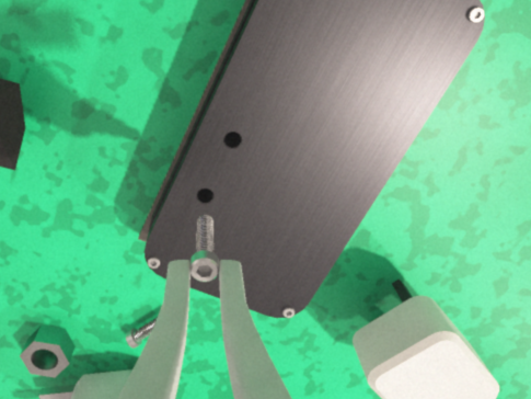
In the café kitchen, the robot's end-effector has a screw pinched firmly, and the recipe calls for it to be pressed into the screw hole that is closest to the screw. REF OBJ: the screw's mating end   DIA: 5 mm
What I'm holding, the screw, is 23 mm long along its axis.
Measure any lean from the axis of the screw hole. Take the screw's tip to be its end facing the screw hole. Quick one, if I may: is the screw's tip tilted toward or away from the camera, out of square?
Toward
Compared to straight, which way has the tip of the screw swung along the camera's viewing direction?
Toward the camera
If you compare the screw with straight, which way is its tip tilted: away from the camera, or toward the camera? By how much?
Toward the camera, 4 degrees
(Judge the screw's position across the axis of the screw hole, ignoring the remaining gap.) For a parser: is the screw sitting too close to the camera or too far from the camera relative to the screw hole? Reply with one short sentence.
It is too close to the camera.
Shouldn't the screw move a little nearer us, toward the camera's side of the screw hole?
No
